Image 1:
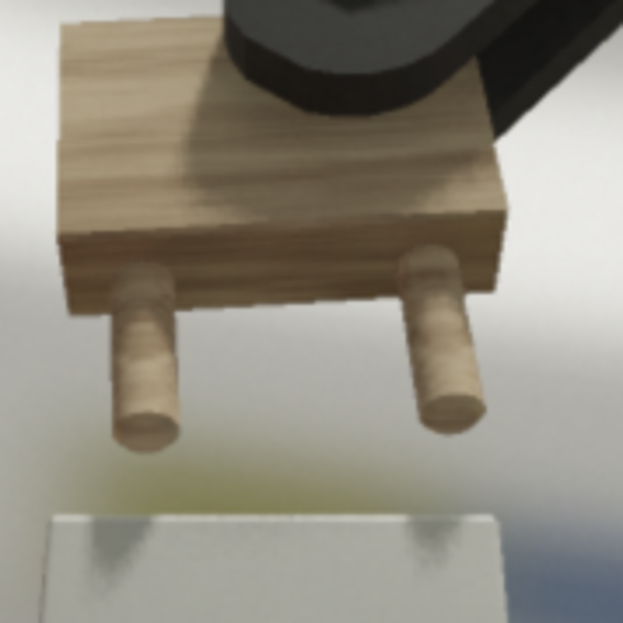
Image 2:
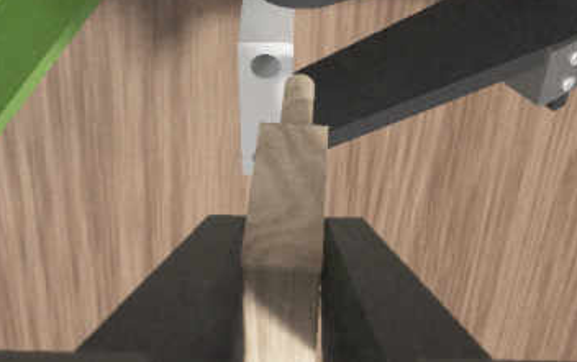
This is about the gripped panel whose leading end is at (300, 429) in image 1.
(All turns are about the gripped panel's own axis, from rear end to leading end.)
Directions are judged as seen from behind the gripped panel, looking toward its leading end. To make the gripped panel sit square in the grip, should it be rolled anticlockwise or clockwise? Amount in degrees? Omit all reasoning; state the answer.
0°

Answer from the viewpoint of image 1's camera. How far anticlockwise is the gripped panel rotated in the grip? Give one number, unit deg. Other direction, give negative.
0
